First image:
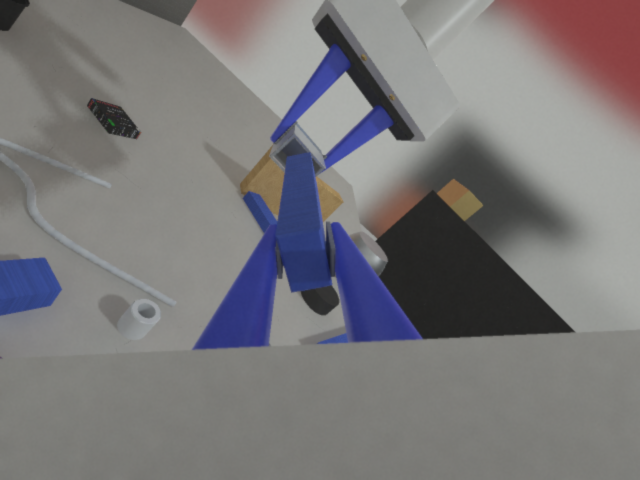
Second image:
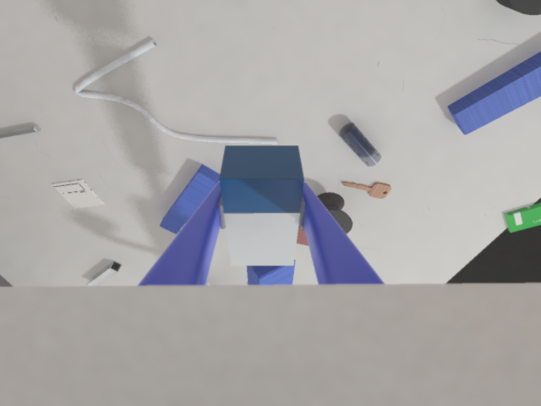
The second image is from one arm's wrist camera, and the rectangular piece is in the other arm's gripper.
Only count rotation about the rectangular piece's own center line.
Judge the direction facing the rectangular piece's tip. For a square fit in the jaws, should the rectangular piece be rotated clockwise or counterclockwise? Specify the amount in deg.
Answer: 10° counterclockwise
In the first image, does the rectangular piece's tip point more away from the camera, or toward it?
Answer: away
